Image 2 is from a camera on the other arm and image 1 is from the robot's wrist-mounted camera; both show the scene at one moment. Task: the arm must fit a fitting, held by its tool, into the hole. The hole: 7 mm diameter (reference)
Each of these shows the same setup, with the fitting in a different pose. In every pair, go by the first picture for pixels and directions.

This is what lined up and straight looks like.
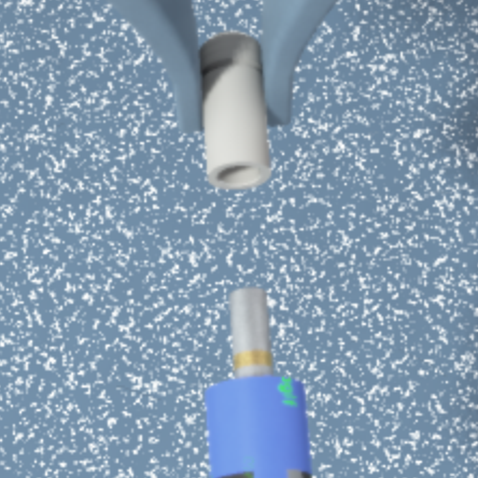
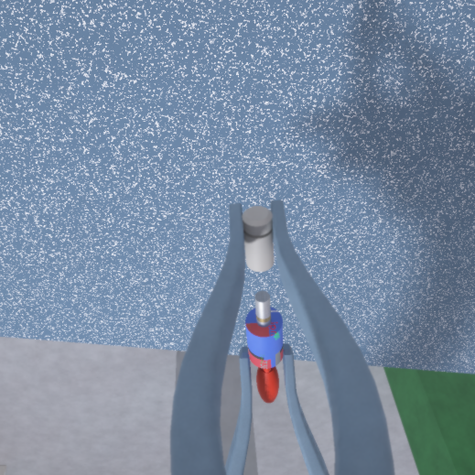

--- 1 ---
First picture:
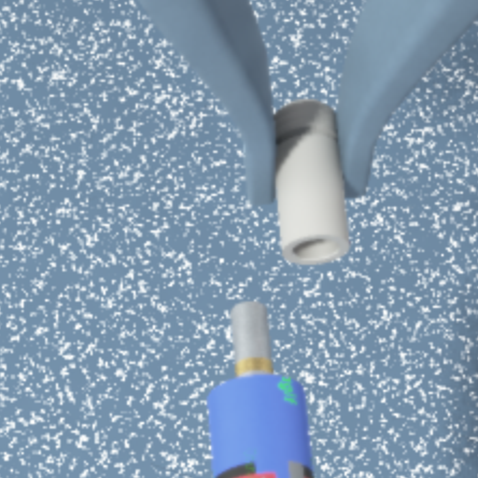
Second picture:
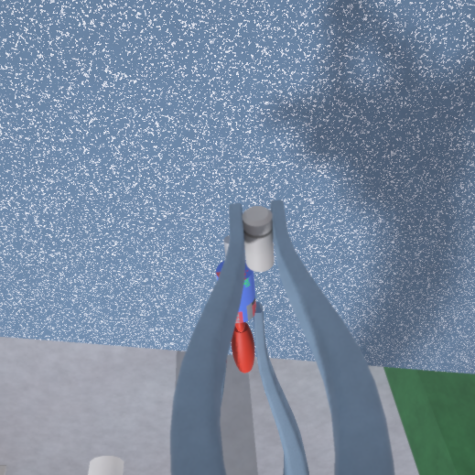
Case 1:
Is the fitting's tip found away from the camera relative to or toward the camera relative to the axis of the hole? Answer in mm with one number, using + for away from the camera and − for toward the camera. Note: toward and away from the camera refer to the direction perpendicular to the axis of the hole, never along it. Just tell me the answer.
15
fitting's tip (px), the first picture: x=248, y=310

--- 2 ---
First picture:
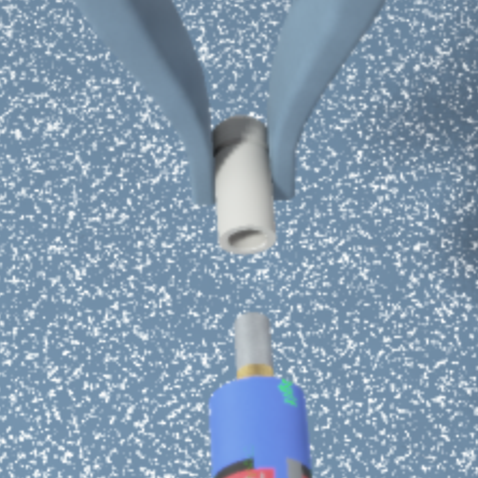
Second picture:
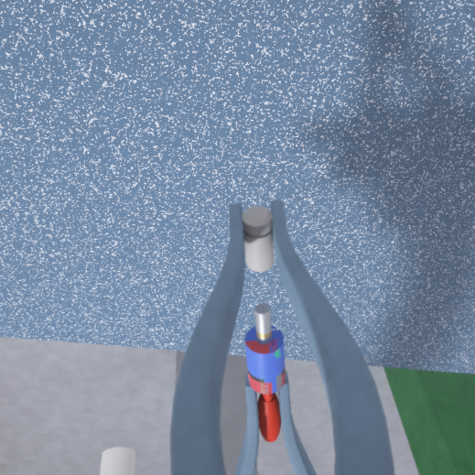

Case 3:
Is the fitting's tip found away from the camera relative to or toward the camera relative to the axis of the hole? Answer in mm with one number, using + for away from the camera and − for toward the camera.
-6
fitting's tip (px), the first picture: x=251, y=322

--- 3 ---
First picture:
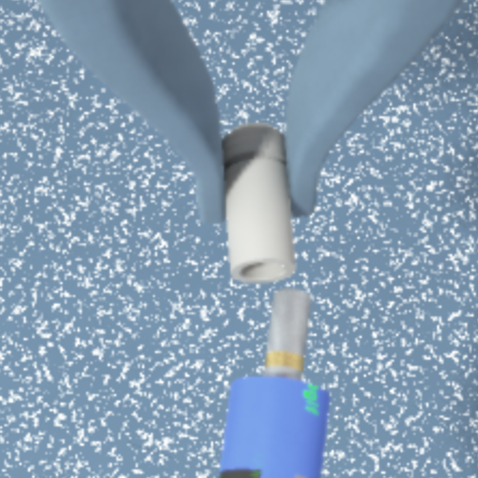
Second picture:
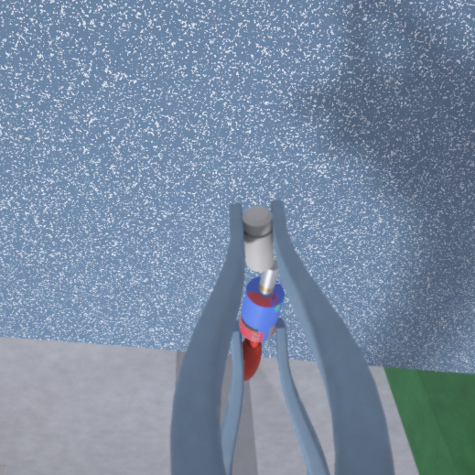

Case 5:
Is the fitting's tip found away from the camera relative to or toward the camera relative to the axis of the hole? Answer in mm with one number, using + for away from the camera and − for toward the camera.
2
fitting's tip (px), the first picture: x=293, y=295
